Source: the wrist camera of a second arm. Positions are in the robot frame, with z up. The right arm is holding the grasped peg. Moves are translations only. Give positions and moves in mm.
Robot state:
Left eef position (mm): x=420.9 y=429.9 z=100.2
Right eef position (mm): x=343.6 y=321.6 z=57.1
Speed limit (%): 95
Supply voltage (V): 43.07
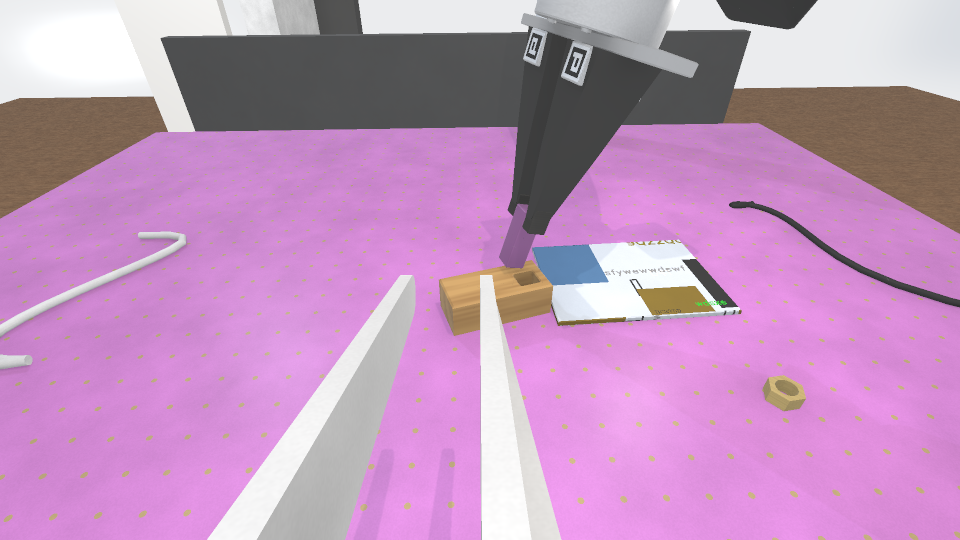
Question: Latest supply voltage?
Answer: 43.07 V
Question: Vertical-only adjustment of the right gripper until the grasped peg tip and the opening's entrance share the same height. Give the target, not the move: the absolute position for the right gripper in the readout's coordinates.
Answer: x=343.6 y=321.6 z=52.7
